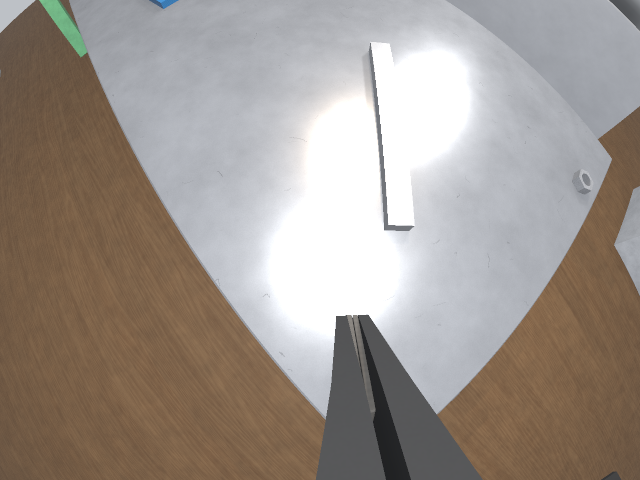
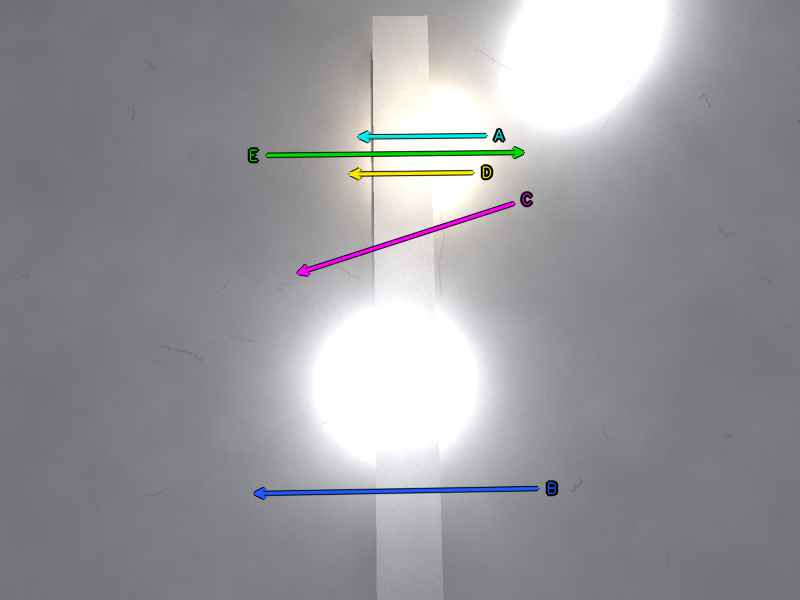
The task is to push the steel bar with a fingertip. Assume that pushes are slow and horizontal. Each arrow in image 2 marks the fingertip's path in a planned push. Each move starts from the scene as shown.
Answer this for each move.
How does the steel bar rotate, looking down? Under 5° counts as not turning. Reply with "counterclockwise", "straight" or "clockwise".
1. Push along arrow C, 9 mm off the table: counterclockwise
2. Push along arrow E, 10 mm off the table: clockwise
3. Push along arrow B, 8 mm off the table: clockwise
